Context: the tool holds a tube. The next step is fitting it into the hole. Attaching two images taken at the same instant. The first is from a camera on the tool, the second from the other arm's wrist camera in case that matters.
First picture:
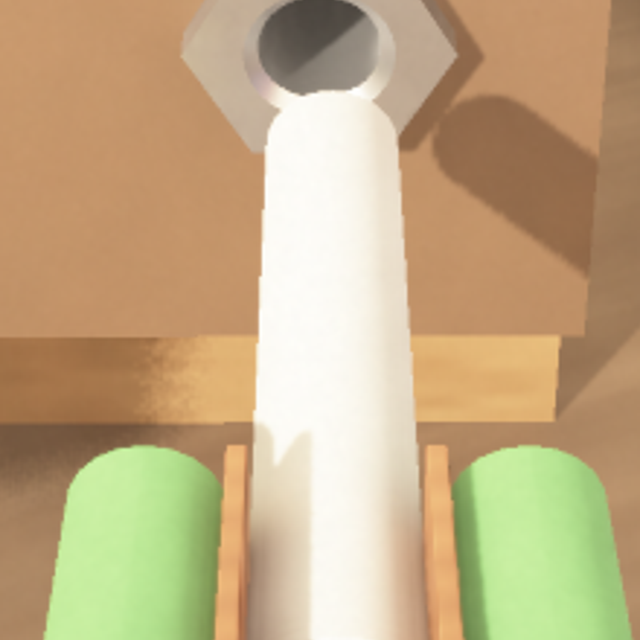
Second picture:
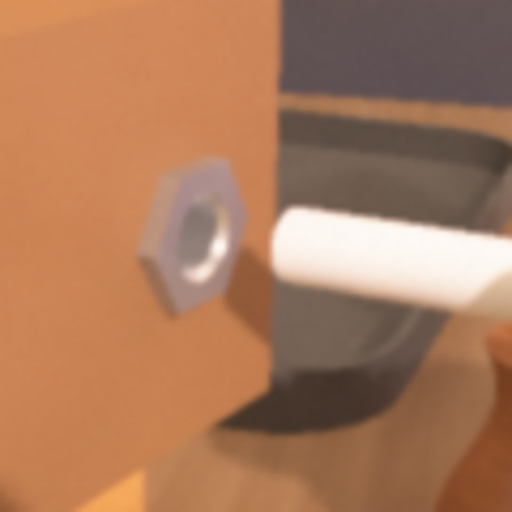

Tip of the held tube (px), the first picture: [332, 146]
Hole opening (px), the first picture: [319, 55]
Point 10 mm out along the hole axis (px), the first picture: [320, 129]
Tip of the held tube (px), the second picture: [292, 245]
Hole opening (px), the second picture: [203, 236]
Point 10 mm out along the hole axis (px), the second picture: [263, 250]
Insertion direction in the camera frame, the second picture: [-0.81, -0.19, 0.56]
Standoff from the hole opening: 14.0 mm
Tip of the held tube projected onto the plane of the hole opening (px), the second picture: [207, 225]
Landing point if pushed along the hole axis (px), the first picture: [330, 42]

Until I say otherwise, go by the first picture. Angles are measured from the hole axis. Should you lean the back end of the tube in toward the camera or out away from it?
away

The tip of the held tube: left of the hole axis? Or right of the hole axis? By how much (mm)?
Right, 0.9 mm

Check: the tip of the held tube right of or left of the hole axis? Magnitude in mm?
Right, 0.9 mm

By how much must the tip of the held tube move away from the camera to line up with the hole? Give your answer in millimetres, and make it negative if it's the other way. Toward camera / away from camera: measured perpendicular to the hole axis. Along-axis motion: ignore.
1.4

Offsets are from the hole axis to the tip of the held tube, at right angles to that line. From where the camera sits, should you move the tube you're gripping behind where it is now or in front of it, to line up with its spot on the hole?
Behind
